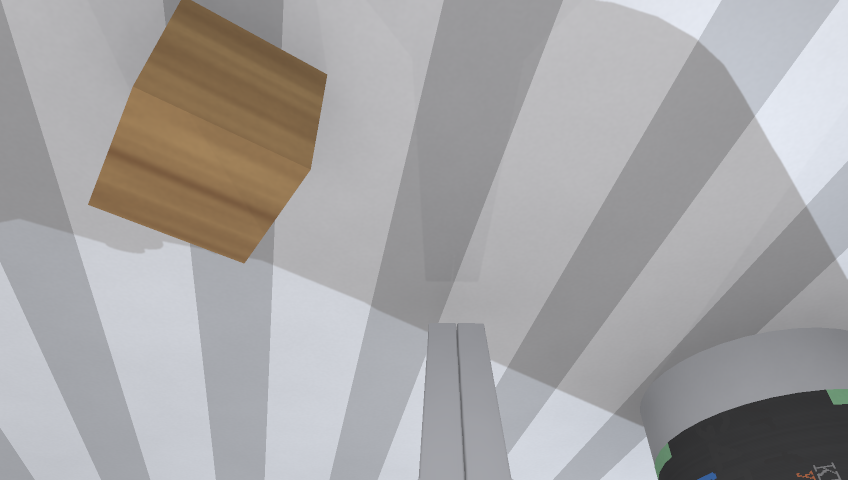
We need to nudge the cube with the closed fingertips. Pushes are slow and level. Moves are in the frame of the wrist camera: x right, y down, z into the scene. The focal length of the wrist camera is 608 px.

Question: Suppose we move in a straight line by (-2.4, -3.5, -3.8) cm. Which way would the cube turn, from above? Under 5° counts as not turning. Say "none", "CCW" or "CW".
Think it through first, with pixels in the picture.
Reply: The push goes from (453, 348) to (290, 138).
In the picture, it goes mostly up.
The center of mass is at (215, 135).
The push's line passes right of the center of mass.
Pushing up, right of the center of mass, turns it counterclockwise.
Answer: CCW
